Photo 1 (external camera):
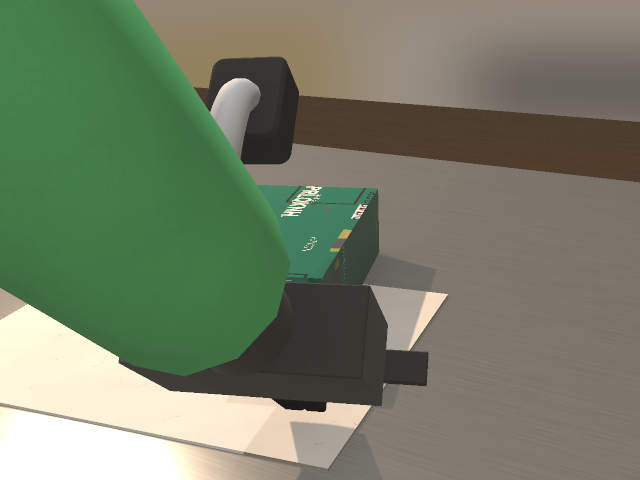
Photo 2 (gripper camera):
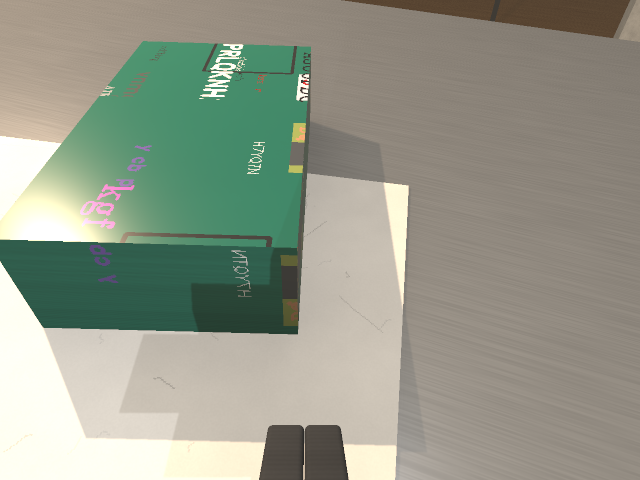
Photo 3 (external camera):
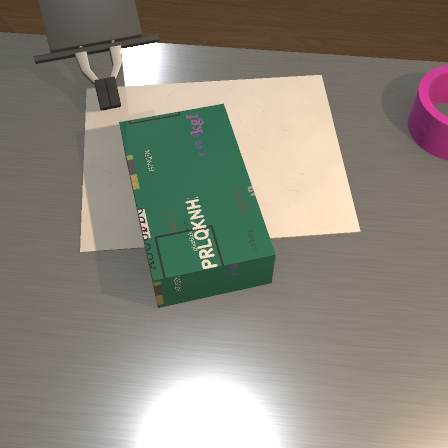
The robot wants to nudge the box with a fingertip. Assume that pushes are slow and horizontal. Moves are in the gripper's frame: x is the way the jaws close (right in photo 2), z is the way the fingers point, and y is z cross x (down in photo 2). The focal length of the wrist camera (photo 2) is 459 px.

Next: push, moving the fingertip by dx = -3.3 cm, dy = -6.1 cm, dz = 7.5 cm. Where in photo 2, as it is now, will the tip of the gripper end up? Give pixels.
[234, 246]

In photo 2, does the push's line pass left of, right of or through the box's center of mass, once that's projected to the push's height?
Through it

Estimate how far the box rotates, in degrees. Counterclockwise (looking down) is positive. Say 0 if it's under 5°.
0

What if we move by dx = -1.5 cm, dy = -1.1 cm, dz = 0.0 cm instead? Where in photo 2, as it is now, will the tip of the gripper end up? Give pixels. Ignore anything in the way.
[254, 429]

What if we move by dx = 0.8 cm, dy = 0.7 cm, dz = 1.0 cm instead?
[329, 468]
